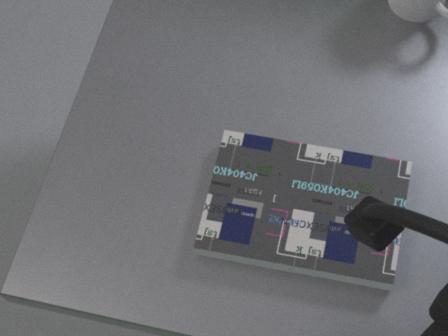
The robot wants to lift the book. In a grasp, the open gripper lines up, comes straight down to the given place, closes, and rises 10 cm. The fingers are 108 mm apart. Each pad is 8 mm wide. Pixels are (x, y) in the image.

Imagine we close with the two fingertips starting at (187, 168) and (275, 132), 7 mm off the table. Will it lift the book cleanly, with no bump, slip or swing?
No
